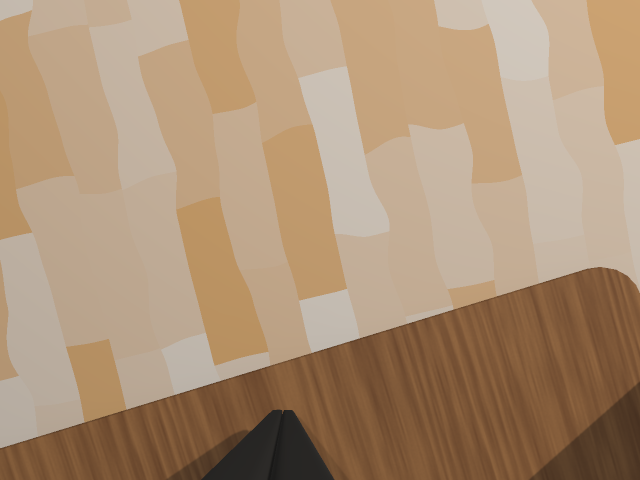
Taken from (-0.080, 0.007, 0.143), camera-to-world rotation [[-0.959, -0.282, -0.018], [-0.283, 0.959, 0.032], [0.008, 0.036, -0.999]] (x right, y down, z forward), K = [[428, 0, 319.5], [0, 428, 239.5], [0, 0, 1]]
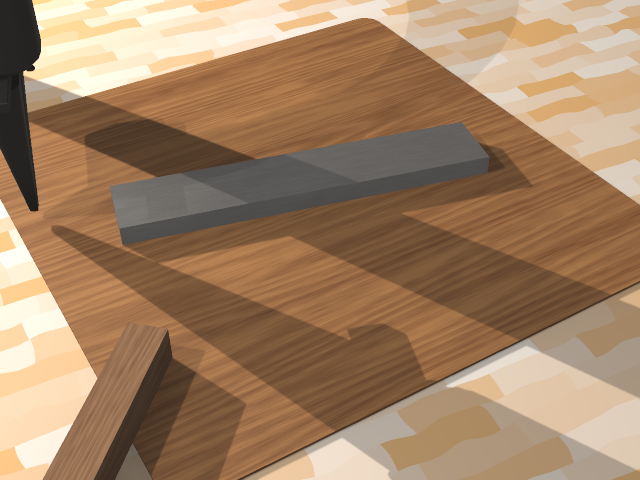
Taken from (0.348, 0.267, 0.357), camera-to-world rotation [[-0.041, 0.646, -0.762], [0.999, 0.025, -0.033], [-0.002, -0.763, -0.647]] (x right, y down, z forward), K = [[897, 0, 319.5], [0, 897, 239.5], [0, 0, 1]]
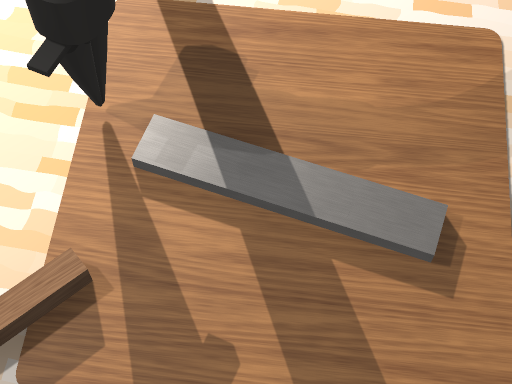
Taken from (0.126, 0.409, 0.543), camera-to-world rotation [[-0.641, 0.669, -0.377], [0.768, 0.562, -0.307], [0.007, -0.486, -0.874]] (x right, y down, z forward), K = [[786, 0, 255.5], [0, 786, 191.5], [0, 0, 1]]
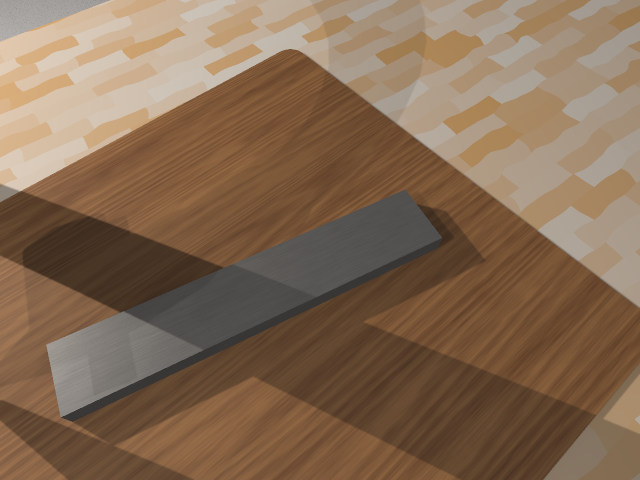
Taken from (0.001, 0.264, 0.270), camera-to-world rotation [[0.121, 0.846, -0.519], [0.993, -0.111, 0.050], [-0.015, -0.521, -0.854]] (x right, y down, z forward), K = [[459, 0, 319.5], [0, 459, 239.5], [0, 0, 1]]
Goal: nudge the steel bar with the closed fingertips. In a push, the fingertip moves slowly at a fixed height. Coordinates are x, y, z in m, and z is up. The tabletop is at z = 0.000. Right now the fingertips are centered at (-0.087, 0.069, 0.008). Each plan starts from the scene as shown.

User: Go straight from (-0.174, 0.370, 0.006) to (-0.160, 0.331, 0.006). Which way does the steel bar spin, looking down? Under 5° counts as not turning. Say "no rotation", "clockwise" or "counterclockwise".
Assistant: no rotation

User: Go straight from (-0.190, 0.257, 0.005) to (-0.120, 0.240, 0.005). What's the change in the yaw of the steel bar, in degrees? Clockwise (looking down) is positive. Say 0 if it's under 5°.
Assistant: 8

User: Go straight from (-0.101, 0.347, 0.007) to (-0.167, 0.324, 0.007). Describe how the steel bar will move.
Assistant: It slides, and turns counterclockwise by about 15° (seen from above).

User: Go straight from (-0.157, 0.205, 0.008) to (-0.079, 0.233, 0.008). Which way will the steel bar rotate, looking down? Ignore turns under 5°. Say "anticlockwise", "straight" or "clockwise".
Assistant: anticlockwise

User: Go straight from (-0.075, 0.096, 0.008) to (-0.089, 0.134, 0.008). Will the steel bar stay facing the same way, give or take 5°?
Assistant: Yes

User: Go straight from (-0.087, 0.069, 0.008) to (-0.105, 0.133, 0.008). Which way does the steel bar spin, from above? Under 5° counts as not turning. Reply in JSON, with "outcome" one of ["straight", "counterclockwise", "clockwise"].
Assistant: {"outcome": "straight"}

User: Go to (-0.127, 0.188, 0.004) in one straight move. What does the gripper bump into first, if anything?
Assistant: The steel bar
